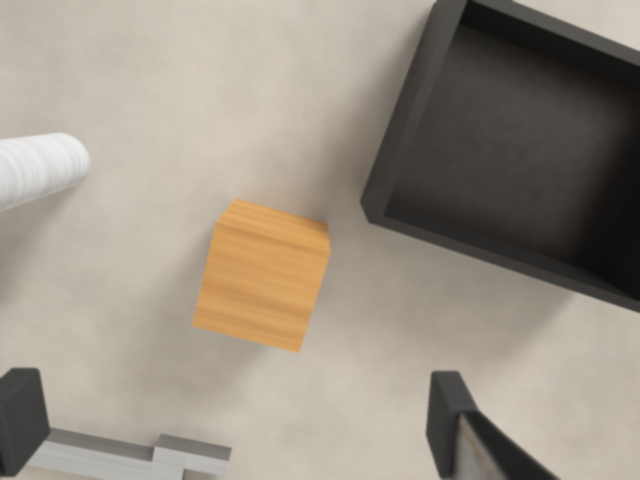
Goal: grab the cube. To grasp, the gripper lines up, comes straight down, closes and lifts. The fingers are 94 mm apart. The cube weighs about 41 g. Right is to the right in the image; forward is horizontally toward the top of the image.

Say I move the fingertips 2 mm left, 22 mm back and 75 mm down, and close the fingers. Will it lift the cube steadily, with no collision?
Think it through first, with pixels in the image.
Open fingertips: (151, 335) and (379, 337)
Their height above the table: 22 mm
Way in: clear.
The fingers overlap it by 19 mm from their tips.
They meet a corner or a slope.
That's too steep for friction to hold.
Answer: No.

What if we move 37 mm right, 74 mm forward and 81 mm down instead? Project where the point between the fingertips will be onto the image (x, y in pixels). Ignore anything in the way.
(363, 94)

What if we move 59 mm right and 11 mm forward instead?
(480, 361)
